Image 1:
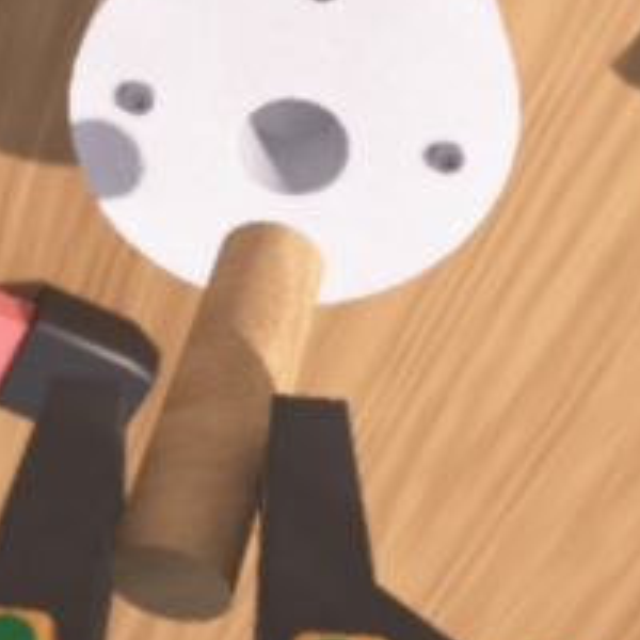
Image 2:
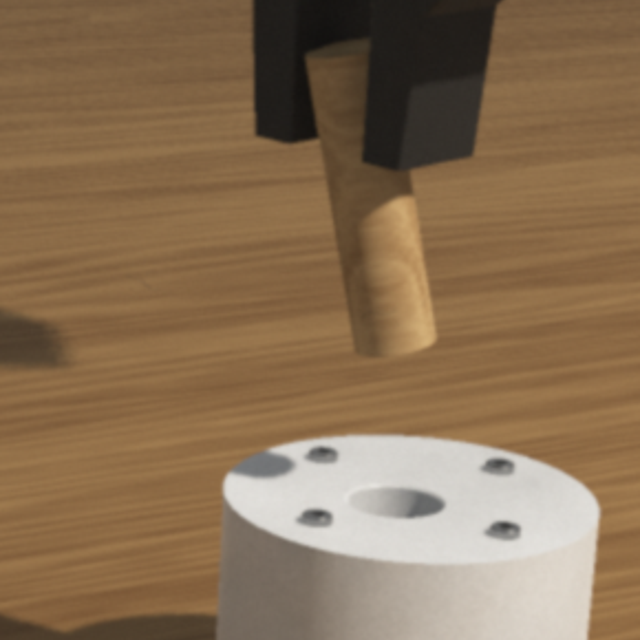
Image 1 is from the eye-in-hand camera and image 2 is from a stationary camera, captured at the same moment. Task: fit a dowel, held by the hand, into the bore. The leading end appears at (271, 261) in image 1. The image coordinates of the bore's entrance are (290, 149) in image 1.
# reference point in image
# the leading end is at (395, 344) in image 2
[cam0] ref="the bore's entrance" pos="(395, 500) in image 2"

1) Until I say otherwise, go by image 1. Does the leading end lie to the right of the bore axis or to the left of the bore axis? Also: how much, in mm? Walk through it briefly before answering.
Leading end at (271, 261), bore at (290, 149)
Gap along the axis ≈ 22.4 mm
Pushed straight in, it lands at (278, 152)
Its miss has a component of 12.6 px to the left
Scale that way ≈ 8.52 px/mm
Offset = 12.6 / 8.52 = 1.5 mm
Final answer: Left, 1.5 mm

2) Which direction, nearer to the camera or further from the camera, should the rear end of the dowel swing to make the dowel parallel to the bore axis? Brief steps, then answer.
Leading end at (271, 261)
30 mm back along its center line: (199, 485)
If it were straight, that would be at (260, 462)
The difference has a component of 31.6 px further from the camera
At about 8.17 px/mm, that's 31.6 / 8.17 = 3.9 mm
Its rear end leans asin(3.9 / 30) = 7° that way, so its leading end points nearer to the camera
Final answer: Nearer
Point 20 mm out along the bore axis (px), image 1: (286, 245)
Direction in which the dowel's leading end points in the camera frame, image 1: [0.19, -0.74, 0.65]
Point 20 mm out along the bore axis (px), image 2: (405, 362)
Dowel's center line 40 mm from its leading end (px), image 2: (348, 55)
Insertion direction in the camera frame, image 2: [-0.05, 0.94, 0.33]
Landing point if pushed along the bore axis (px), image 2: (384, 498)

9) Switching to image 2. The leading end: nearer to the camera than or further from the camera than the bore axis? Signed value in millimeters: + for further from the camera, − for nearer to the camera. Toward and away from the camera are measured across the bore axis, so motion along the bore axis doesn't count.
0.5

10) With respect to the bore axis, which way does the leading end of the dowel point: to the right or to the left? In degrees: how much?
Right, 13 deg

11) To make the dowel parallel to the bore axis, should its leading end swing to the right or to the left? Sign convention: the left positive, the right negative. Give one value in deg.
13
